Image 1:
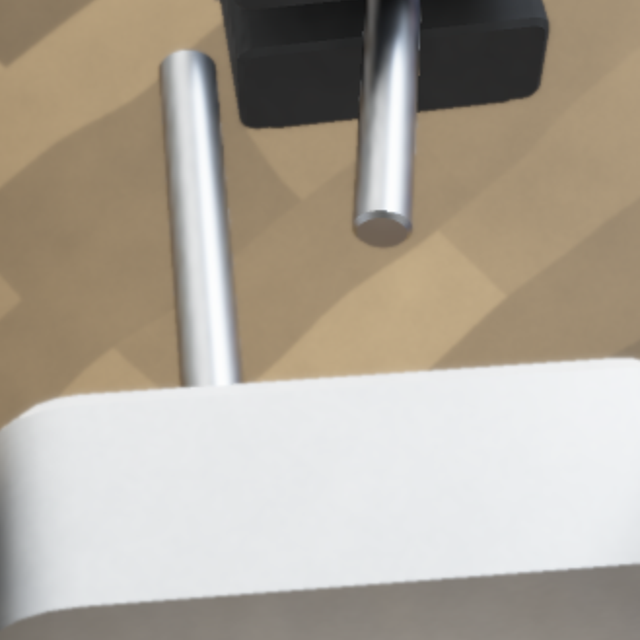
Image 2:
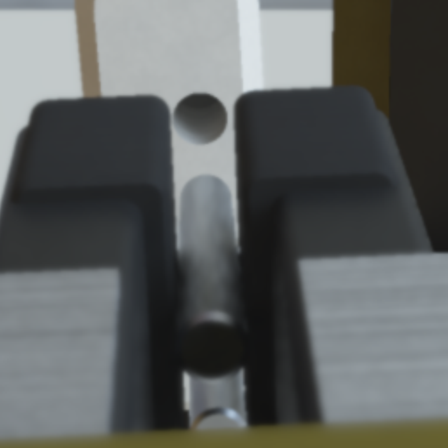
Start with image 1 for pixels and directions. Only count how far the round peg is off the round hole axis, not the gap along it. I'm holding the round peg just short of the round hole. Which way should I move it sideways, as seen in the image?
Right.
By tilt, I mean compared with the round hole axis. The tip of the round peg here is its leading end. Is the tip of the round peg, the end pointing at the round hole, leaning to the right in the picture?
No
